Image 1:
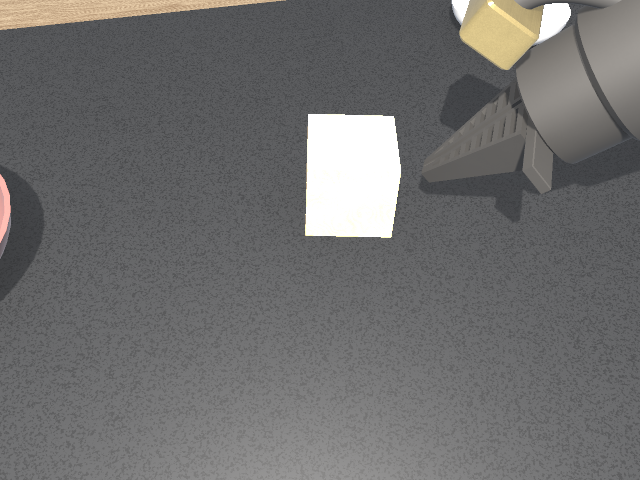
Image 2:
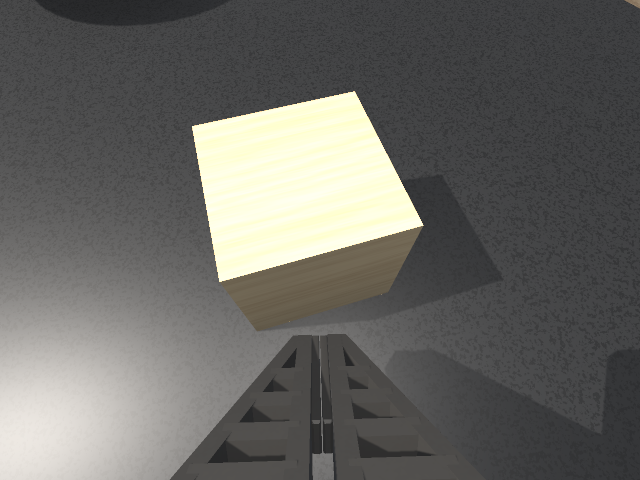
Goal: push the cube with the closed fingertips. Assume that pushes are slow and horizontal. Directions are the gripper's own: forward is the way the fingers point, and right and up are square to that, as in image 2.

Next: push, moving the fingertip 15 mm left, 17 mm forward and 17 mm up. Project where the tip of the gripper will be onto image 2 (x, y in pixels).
(264, 261)

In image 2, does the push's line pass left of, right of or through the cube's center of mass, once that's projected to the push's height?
Left of it

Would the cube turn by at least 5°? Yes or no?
Yes

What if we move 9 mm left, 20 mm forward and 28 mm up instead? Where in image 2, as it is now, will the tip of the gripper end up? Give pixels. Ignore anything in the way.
(284, 222)

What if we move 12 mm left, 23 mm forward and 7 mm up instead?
(280, 285)

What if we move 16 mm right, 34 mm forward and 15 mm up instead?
(363, 248)

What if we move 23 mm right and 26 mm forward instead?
(389, 297)

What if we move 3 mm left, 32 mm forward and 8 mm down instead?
(309, 312)

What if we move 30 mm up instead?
(316, 234)
